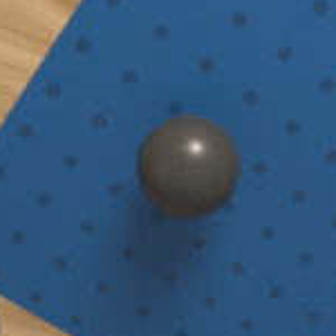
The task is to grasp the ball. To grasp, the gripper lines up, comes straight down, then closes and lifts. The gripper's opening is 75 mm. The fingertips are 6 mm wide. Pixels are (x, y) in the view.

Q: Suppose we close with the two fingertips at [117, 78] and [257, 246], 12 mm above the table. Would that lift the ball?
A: Yes.
